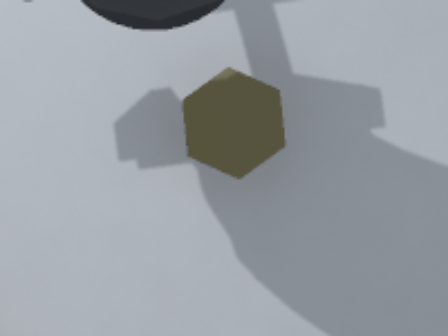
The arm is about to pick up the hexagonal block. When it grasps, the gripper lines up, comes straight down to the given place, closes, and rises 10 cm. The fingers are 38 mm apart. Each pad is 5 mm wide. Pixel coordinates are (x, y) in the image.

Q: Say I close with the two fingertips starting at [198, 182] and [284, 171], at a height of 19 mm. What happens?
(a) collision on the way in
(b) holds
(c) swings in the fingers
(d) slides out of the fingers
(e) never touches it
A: d
